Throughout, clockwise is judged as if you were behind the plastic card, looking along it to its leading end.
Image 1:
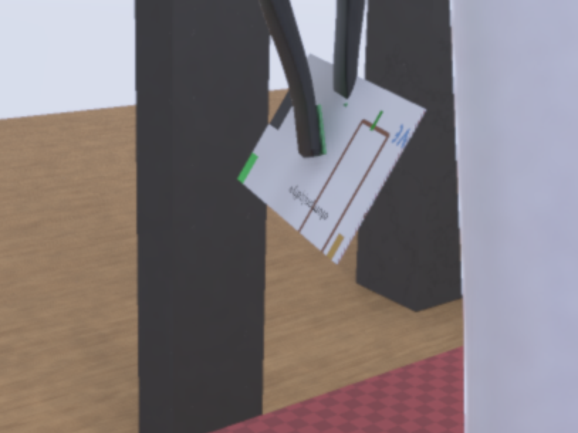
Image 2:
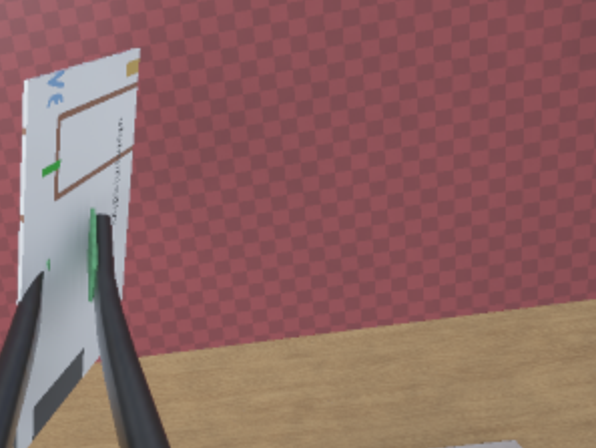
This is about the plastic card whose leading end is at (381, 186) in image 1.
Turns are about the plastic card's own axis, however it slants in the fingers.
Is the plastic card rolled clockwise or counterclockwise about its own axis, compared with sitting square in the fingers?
counterclockwise
